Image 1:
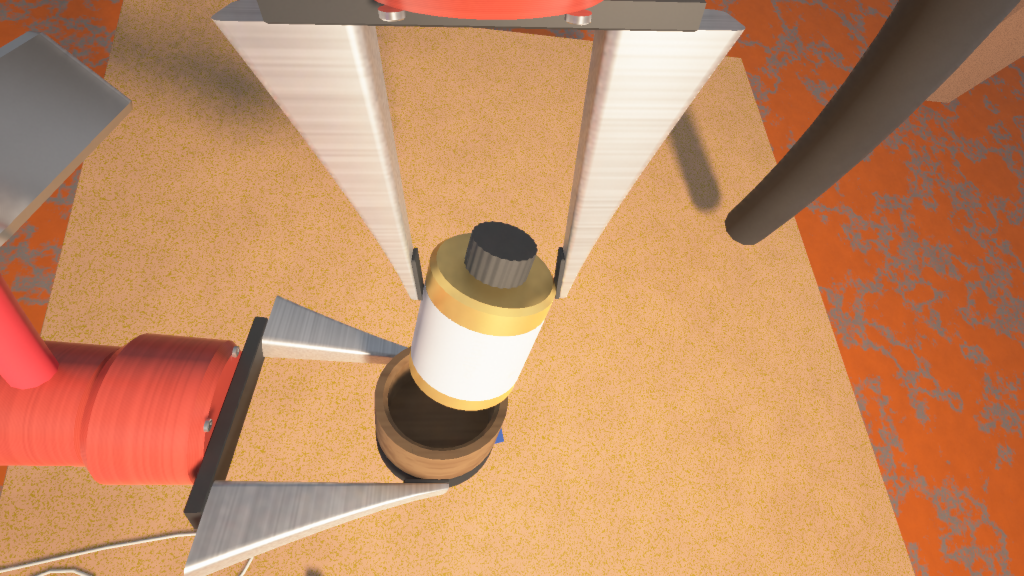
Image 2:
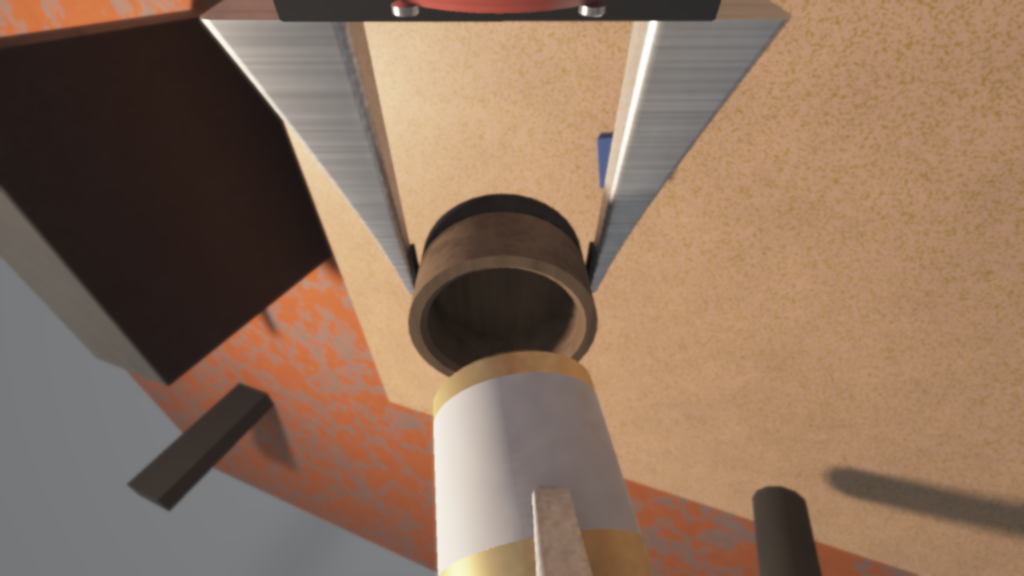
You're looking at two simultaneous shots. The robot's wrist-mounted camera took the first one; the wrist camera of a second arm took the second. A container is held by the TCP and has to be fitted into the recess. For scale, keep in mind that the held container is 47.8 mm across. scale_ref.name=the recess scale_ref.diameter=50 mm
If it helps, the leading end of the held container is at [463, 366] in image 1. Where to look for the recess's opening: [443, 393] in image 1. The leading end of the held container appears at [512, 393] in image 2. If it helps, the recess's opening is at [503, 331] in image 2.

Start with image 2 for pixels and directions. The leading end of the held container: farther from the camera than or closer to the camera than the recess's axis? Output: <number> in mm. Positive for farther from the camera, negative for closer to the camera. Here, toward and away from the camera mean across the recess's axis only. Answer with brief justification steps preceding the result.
Image 2: leading end at [512, 393], recess at [503, 331]
Image 1: leading end at [463, 366], recess at [443, 393]
Let g be the gap along the axis, d the offset away from image 2's camera, and s the offset to the right in image 2
s ≈ 2.5 mm
In image 2 it looks 18.6 mm out along the axis: 0.72 g + 0.69 d - 0.01 s = 18.6
In image 1 it looks 6.4 mm across the axis (right is positive): 0.98 d - 0.17 s = 6.4
Solving: g = 19.2 mm, d = 7.0 mm
=> +7.0
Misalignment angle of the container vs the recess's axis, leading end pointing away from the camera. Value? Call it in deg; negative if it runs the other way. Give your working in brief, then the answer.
Leading end at [512, 393]
20 mm back along its center line: [524, 457]
If it were straight, that would be at [514, 455]
The difference has a component of 3.7 px farther from the camera
At about 1.88 px/mm, that's 3.7 / 1.88 = 2.0 mm
Its back end leans asin(2.0 / 20) = 6° that way, so its leading end points closer to the camera
=> -6
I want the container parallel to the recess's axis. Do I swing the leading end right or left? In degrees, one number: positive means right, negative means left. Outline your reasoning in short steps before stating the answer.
Leading end at [512, 393]
20 mm back along its center line: [524, 457]
If it were straight, that would be at [514, 455]
The difference has a component of 9.4 px right
At about 3.7 px/mm, that's 9.4 / 3.7 = 2.5 mm
Its back end leans asin(2.5 / 20) = 7° that way, so its leading end points left
=> +7
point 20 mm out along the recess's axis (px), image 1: [447, 370]
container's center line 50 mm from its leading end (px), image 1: [491, 280]
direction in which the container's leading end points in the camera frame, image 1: [-0.28, 0.75, 0.59]
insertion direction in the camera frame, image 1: [-0.20, 0.67, 0.71]
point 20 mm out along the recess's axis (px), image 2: [504, 381]
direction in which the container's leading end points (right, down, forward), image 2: [-0.15, -0.71, 0.68]
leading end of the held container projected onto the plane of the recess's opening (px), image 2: [511, 345]
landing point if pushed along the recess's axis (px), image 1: [458, 388]
